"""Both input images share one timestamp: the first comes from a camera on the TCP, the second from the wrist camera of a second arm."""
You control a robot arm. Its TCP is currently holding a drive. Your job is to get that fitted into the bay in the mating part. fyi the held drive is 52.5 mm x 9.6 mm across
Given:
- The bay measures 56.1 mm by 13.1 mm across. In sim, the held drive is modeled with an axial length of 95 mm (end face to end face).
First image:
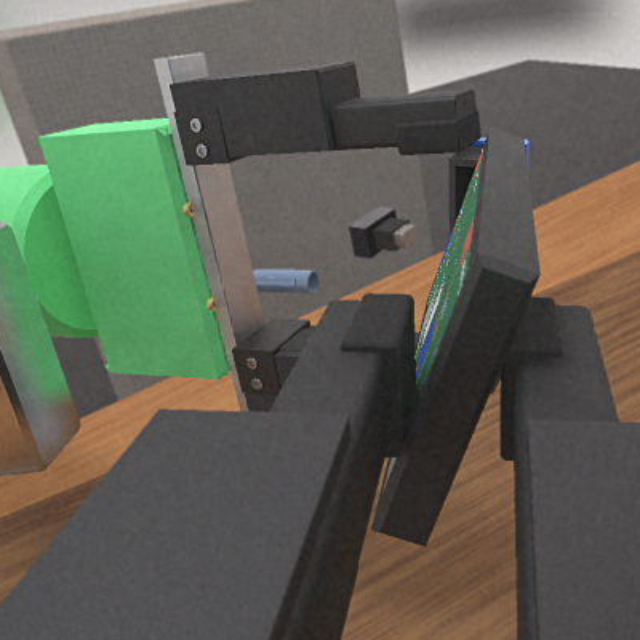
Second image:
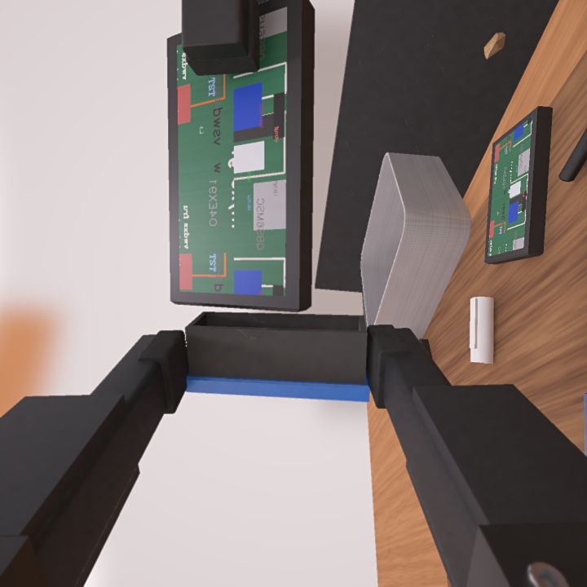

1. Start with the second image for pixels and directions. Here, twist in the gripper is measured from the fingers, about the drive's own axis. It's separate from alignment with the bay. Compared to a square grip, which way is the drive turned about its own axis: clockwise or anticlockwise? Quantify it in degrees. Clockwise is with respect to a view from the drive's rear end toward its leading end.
19.0 degrees clockwise

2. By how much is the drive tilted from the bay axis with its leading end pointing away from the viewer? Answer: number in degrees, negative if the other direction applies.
-12.0

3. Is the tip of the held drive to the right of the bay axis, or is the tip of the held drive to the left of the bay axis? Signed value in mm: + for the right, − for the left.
-13.7

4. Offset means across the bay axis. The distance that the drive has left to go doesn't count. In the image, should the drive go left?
No

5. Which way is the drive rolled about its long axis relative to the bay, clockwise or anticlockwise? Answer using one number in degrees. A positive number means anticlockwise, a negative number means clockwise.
-19.0

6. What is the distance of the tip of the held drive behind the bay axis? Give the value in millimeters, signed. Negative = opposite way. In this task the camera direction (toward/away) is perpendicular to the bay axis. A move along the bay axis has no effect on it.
3.5

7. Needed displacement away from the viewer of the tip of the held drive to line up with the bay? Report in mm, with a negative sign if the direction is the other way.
-3.5

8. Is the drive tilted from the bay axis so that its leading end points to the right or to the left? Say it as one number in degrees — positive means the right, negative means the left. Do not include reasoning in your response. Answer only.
-2.8

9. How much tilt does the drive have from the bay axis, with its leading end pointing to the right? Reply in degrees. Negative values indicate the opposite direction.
-2.8
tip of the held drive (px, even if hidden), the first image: [474, 220]
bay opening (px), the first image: [477, 261]
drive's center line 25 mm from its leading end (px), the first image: [469, 252]
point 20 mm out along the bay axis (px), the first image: [458, 288]
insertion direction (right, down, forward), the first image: [0.24, -0.33, 0.91]
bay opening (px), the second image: [277, 321]
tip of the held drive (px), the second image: [236, 307]
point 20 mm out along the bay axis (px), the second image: [275, 264]
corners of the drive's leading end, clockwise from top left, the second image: [175, 304], [188, 303], [306, 310], [297, 312]
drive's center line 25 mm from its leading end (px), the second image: [236, 234]
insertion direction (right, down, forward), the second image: [0.02, 0.96, 0.27]
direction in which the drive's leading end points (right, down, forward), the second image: [-0.01, 1.00, 0.06]
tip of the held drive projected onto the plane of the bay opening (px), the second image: [237, 320]
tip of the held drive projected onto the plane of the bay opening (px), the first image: [478, 215]

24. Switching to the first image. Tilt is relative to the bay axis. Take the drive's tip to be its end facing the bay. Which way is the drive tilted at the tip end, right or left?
Left

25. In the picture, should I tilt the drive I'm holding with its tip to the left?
No
